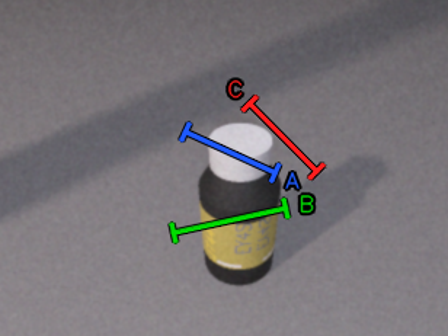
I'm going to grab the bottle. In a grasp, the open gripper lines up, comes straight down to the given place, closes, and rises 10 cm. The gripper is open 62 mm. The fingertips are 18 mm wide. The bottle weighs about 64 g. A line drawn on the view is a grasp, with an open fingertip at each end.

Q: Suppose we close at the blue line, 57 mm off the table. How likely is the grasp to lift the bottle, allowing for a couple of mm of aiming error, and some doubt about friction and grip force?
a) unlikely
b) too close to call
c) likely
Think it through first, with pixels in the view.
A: Open fingertips: (185, 131) and (275, 172)
Way in: a finger hits the bottle at (268, 142).
Answer: a
